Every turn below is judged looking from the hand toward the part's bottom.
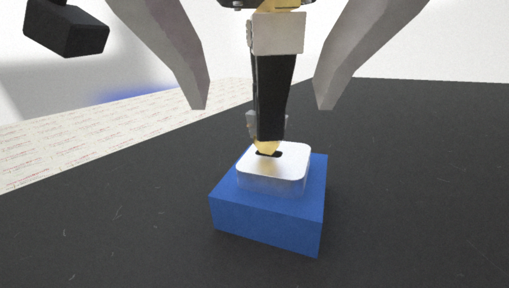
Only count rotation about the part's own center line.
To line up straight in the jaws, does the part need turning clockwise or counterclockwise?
Counterclockwise
